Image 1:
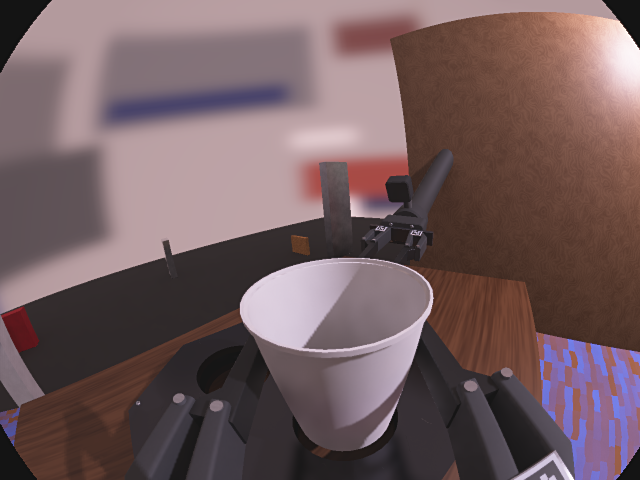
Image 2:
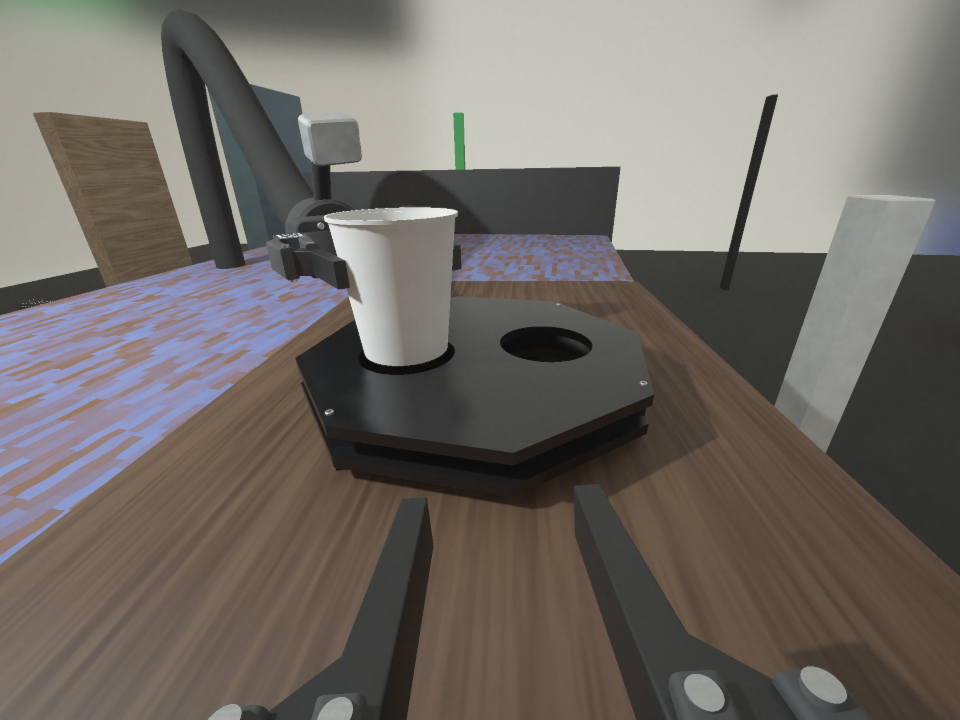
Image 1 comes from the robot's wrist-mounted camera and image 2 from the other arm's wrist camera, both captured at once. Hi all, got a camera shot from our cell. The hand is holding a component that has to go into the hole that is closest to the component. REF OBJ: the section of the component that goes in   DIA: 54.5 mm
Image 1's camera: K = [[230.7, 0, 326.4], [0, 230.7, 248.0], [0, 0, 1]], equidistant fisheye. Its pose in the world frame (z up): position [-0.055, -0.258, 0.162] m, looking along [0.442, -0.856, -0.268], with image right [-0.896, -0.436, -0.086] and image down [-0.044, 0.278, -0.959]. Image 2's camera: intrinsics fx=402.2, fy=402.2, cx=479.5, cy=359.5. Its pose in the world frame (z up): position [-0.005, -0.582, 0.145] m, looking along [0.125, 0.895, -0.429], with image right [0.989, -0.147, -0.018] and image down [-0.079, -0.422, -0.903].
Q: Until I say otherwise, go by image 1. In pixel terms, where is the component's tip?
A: [344, 412]

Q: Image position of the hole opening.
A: [345, 415]

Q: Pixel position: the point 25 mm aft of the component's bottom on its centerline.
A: [343, 387]

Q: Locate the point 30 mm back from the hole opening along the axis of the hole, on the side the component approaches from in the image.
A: [342, 386]

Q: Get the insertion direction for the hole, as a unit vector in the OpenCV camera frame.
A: [0.09, 0.96, 0.27]

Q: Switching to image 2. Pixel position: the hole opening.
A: [407, 352]

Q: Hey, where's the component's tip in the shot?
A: [406, 347]

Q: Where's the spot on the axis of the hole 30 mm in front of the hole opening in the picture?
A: [402, 310]

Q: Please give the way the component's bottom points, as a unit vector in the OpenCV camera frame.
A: [0.02, 0.90, 0.43]

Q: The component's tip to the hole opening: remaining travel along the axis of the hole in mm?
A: 3.7 mm

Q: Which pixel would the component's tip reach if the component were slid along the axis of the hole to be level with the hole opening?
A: [407, 352]

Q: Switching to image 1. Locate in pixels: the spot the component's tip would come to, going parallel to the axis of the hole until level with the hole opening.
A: [345, 415]
